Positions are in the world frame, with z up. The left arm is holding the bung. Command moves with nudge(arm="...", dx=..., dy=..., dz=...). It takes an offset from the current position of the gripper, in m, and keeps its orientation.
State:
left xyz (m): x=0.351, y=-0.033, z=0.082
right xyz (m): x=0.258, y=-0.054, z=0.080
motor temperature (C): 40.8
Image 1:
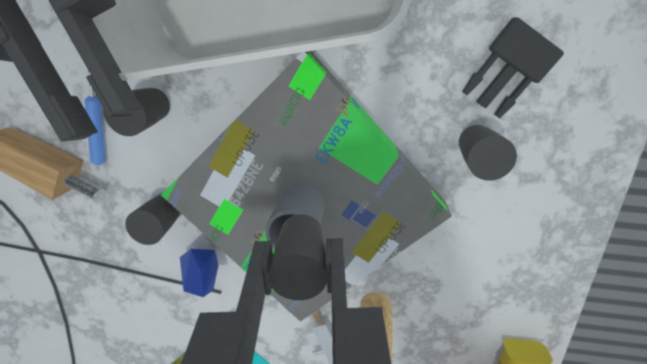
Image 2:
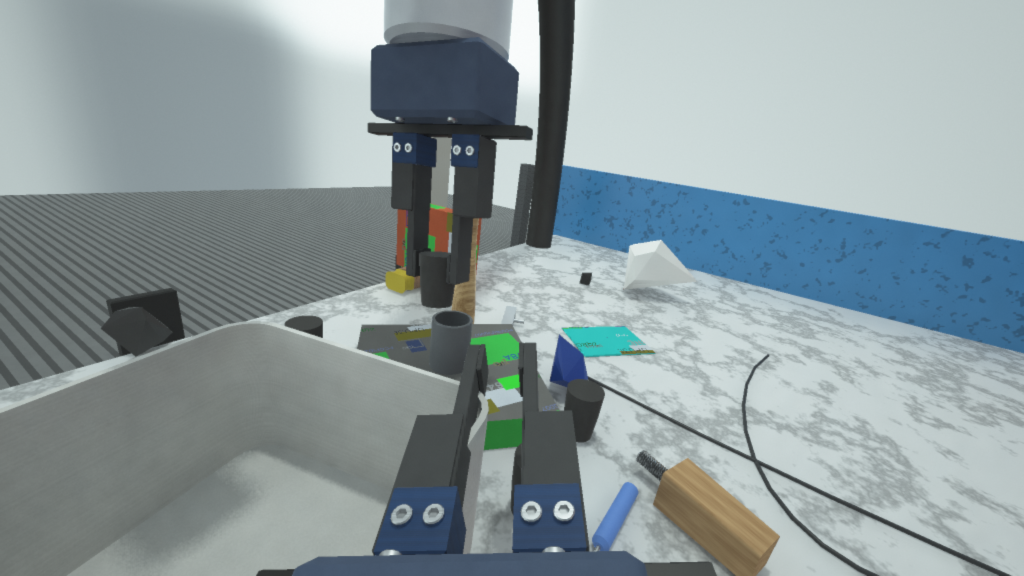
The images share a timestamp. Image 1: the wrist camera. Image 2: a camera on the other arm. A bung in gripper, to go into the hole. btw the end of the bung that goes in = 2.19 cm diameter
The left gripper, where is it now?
x=0.351, y=-0.033, z=0.082
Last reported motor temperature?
40.8 C
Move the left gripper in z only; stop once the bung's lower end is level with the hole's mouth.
nudge(arm="left", dx=0.000, dy=0.000, dz=-0.010)
